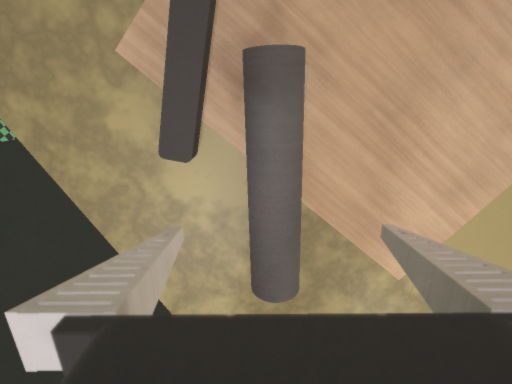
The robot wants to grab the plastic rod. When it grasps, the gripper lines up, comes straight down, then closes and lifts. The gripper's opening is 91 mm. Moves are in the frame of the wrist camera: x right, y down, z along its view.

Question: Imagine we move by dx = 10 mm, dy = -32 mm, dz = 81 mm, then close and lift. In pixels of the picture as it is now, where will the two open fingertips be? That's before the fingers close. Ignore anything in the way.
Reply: (223, 174) and (345, 172)

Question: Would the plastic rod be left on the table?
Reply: No
